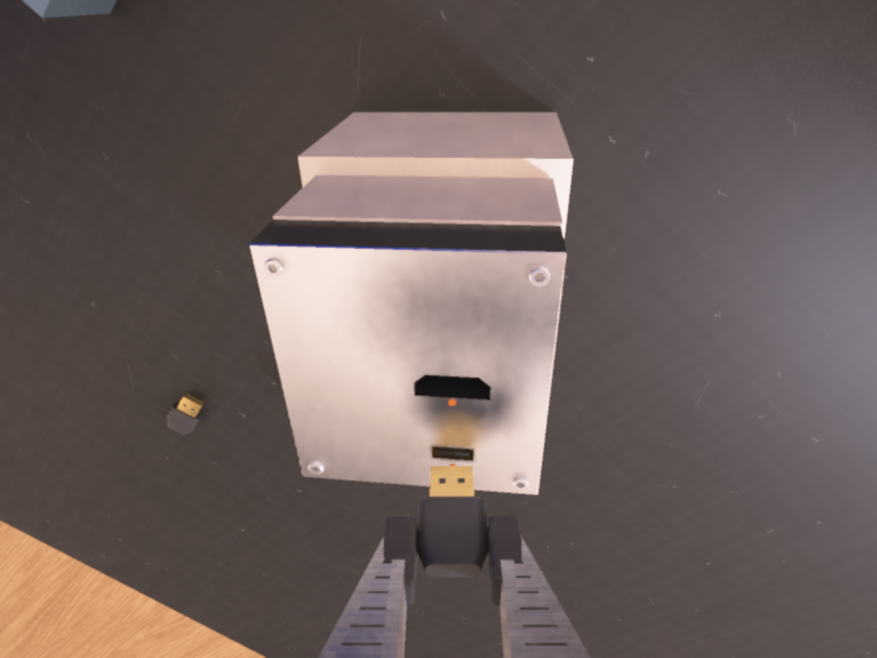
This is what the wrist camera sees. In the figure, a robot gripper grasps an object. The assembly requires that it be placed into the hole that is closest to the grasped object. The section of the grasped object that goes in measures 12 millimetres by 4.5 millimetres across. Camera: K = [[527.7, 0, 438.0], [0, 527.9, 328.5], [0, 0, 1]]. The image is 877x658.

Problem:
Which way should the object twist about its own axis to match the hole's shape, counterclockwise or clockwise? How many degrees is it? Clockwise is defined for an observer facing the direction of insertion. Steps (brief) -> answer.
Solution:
Across its leading end, its midline runs from [430, 470] to [472, 470]
Matched to the hole, that would run from [430, 470] to [472, 470]
So it's rolled about 0°
=> 0 degrees
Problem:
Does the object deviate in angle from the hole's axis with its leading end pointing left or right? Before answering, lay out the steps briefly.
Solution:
Leading end at [451, 470]
30 mm back along its center line: [452, 565]
If it were straight, that would be at [439, 565]
The difference has a component of 12.8 px right
At about 4.14 px/mm, that's 12.8 / 4.14 = 3.1 mm
Its rear end leans asin(3.1 / 30) = 6° that way, so its leading end points left
=> Left
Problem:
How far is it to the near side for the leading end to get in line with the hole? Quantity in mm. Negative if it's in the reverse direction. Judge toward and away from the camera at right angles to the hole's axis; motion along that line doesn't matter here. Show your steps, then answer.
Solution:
Leading end at [451, 470], hole at [452, 453]
Gap along the axis ≈ 3.4 mm
Pushed straight in, it lands at [452, 461]
Its miss has a component of 8.3 px to the far side
Scale that way ≈ 2.41 px/mm
Offset = 8.3 / 2.41 = 3.4 mm
=> 3.4
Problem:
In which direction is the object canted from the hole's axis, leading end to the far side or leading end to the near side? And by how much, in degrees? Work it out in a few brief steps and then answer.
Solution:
If it were straight, the object would be seen about 48° from end-on
It's seen about 48° from end-on
Its rear end leans 48 - 48 = 0°
=> 0 degrees
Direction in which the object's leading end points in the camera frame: [0.01, -0.54, 0.84]
